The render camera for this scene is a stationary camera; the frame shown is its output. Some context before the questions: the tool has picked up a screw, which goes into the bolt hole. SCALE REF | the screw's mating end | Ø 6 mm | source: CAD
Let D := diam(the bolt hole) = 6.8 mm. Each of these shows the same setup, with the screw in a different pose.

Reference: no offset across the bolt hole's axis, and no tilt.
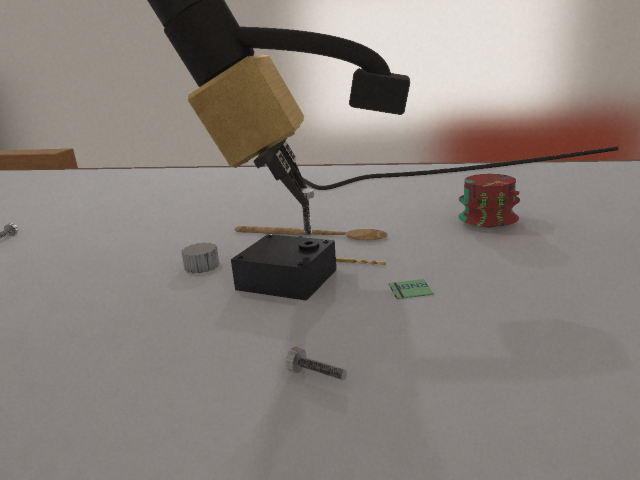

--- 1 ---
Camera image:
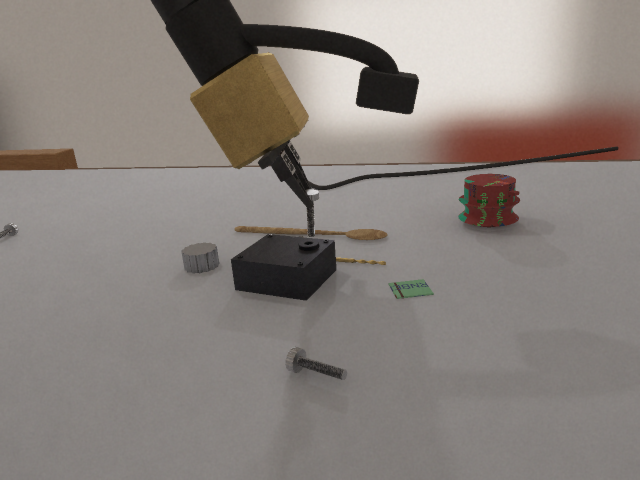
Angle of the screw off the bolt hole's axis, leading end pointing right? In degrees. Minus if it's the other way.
-2.2
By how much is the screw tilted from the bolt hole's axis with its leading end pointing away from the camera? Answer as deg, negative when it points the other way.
+2.0
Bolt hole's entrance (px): (308, 243)

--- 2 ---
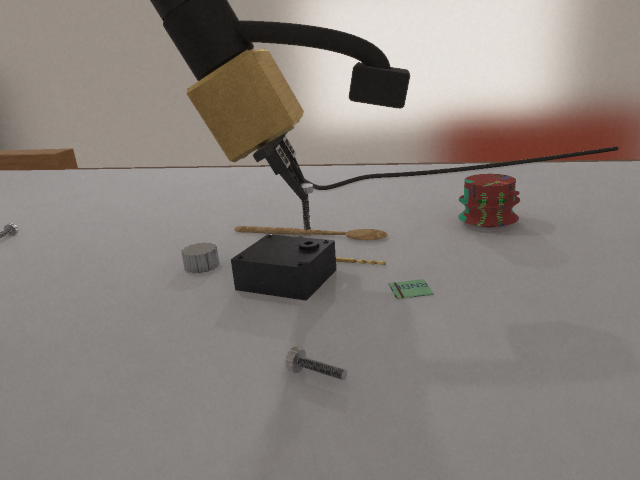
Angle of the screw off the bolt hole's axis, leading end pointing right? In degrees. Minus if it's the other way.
0.0
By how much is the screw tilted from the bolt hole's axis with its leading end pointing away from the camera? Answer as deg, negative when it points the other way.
0.0
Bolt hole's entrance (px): (308, 243)

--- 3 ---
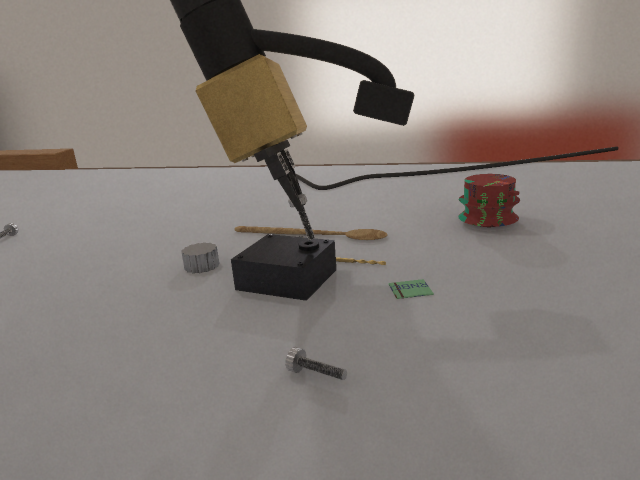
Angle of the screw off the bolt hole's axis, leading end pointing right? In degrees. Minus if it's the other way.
+14.5
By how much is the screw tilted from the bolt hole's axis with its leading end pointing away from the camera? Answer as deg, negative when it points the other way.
-1.7
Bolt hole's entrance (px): (308, 243)

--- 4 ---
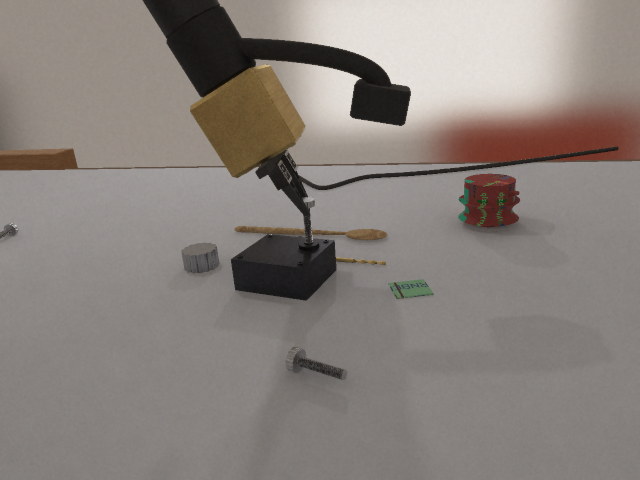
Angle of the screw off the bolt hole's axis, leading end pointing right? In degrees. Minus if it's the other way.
+0.1
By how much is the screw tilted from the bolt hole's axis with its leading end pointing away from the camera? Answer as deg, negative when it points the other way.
-0.2
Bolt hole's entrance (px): (308, 243)

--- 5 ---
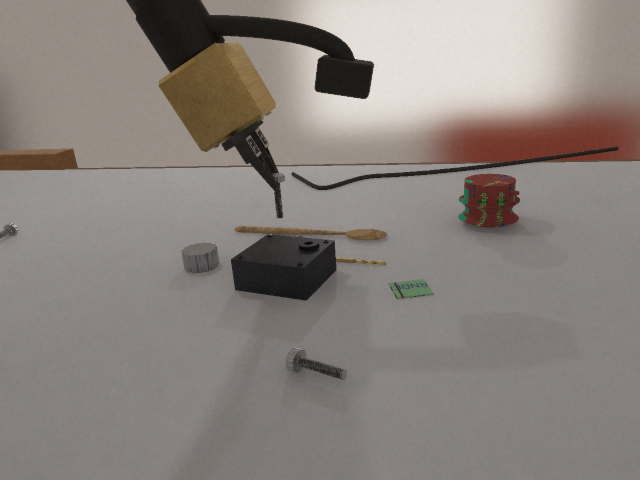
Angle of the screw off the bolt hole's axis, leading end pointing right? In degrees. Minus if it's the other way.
0.0
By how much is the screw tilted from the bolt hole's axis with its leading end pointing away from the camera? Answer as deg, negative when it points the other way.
0.0
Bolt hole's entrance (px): (308, 243)

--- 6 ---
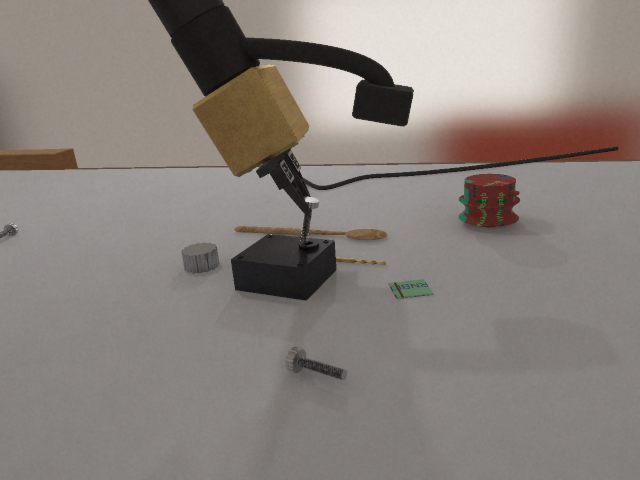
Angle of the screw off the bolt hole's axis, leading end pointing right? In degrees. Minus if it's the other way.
-12.4
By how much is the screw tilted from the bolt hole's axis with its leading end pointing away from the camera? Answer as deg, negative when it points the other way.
+2.2
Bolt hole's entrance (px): (308, 243)

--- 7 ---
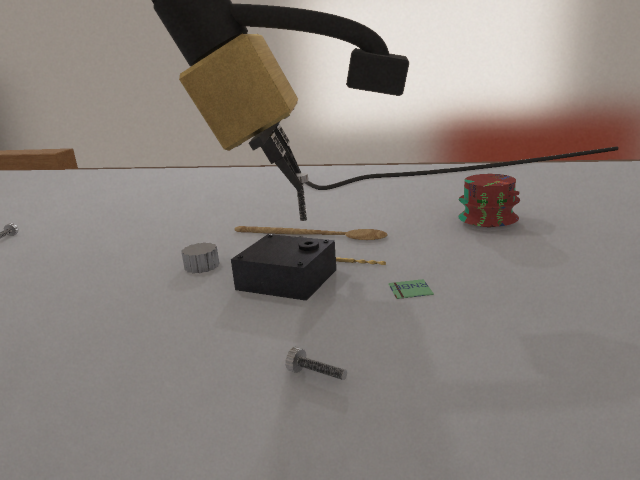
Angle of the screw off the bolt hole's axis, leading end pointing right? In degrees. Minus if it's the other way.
+1.5
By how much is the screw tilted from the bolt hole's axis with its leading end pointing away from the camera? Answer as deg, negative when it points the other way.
-3.2
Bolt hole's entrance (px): (308, 243)
